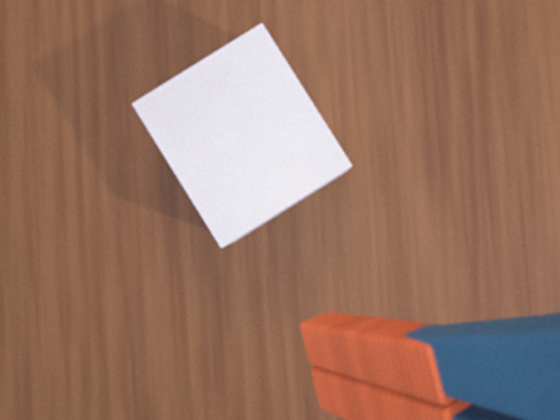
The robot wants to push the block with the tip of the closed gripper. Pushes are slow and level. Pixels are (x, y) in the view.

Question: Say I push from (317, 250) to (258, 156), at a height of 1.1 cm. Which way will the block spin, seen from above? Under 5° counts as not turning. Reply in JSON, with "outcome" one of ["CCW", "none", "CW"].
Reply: {"outcome": "none"}
